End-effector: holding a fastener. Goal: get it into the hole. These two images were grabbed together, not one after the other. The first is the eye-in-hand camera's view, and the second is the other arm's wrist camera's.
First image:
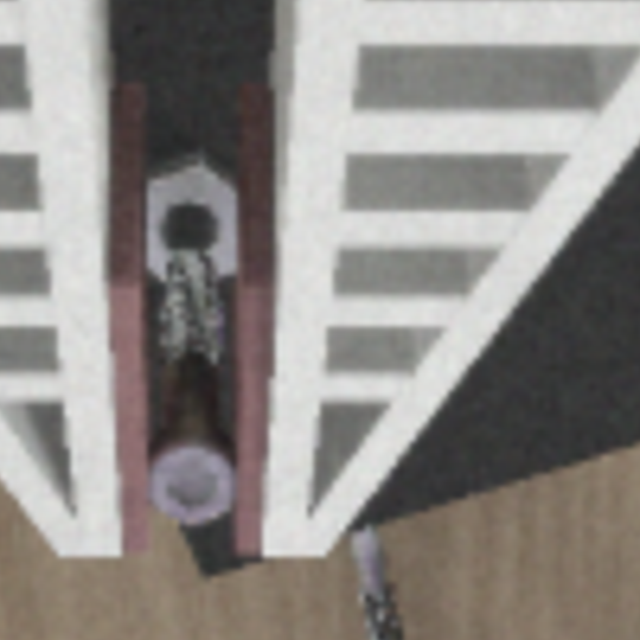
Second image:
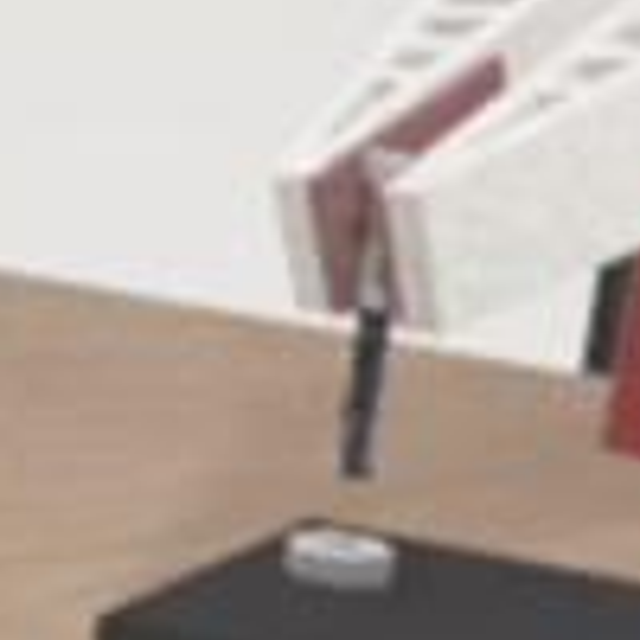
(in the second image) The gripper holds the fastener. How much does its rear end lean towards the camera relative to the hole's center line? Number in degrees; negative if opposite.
0

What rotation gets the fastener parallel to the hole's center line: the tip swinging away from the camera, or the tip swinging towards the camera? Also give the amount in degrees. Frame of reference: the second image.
0°
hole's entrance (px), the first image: (189, 231)
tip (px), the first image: (191, 271)
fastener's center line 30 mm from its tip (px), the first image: (191, 433)
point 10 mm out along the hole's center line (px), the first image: (189, 278)
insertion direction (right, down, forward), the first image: [0.00, -0.61, 0.80]
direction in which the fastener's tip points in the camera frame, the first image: [0.00, -0.60, 0.80]
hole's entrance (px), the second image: (341, 543)
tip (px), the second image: (351, 477)
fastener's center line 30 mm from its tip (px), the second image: (387, 224)
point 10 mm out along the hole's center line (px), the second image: (352, 462)
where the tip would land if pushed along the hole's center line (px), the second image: (341, 544)
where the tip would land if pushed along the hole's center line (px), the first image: (191, 233)
